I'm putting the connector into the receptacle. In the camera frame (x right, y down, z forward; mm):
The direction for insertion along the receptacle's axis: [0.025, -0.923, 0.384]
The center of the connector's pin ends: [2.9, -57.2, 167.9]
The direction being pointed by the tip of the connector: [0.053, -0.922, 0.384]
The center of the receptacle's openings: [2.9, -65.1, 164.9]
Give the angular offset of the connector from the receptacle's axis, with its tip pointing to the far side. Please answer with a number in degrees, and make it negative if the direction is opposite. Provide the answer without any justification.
0
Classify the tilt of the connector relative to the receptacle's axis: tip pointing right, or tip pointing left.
Right
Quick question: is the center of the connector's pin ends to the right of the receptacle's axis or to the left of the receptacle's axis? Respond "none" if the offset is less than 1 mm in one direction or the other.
none
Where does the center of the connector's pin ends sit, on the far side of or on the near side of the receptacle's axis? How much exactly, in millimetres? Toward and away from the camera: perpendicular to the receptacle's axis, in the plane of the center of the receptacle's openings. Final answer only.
Far side, 5.8 mm
